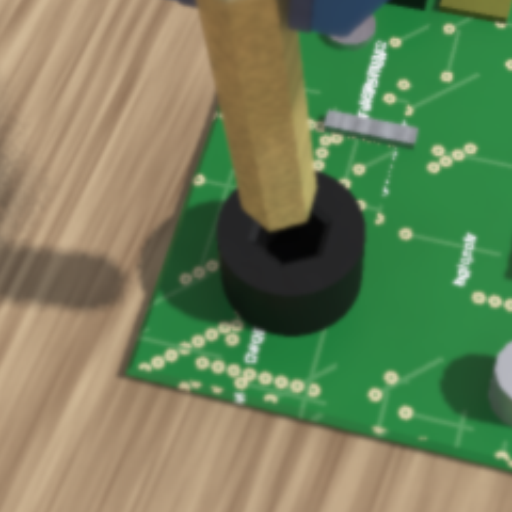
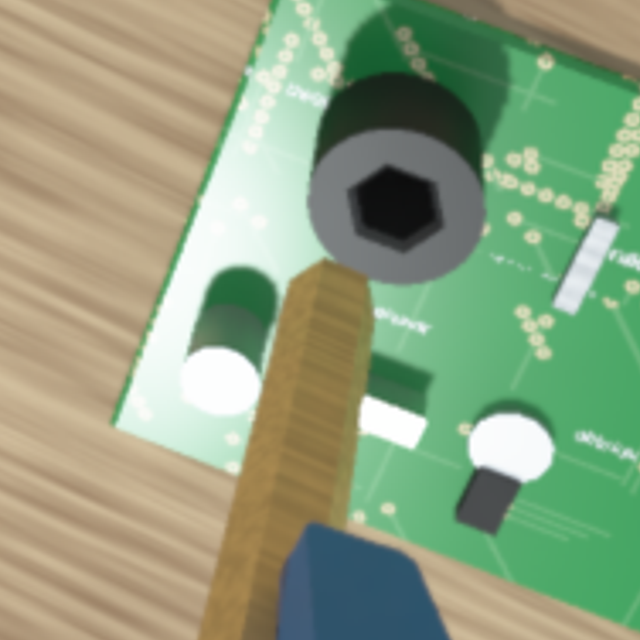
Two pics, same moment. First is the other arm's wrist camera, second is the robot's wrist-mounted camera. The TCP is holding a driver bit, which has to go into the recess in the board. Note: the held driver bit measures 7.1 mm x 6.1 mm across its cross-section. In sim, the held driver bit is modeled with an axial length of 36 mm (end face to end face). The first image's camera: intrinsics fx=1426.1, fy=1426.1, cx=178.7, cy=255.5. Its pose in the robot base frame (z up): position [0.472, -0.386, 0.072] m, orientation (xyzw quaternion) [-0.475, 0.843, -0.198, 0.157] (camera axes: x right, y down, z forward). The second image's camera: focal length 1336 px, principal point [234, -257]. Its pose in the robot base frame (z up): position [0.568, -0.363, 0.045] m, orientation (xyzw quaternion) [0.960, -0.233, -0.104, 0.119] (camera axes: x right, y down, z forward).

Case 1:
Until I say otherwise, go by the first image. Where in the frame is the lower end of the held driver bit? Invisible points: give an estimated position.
[279, 200]
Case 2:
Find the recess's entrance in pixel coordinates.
[290, 229]
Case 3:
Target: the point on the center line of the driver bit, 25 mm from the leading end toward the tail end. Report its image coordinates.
[253, 46]
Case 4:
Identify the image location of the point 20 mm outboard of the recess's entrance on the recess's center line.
[289, 117]
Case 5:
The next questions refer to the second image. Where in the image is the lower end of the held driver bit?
[332, 295]
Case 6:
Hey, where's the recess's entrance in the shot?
[395, 208]
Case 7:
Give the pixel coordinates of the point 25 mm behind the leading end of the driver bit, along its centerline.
[281, 556]
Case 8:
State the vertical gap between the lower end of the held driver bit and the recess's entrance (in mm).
13 mm
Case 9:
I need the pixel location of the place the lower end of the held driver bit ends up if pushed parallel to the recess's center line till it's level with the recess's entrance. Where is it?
[344, 192]
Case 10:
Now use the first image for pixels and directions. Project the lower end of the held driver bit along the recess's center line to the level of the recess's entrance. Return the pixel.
[281, 267]
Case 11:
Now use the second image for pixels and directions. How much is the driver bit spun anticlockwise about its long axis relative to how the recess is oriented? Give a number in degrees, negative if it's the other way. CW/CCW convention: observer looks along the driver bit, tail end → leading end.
0.0
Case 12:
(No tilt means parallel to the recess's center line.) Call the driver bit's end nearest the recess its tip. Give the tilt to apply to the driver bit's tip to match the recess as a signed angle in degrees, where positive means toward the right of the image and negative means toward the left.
-2.9°
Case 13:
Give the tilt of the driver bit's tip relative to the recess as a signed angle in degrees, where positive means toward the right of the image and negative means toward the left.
+2.9°
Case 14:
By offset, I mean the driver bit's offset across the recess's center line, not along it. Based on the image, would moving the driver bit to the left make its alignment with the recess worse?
Yes
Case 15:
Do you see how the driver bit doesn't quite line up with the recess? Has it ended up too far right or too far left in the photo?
It's ended up too far left.
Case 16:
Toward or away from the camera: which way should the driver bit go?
Away from the camera
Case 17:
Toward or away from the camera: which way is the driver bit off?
Toward the camera
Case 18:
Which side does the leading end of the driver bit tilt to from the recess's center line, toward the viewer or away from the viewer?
away
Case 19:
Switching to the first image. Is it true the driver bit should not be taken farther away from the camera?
No
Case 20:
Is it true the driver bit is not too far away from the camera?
Yes
